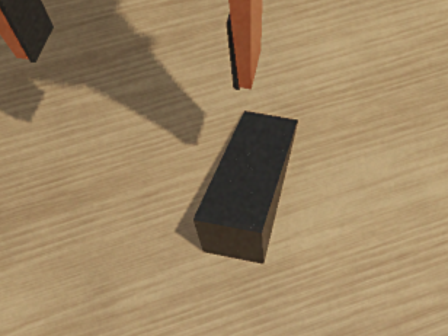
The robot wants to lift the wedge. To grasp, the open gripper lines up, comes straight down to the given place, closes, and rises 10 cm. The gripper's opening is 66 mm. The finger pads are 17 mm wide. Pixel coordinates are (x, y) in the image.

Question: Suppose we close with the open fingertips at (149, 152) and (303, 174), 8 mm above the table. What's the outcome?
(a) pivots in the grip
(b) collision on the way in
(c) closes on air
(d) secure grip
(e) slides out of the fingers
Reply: d
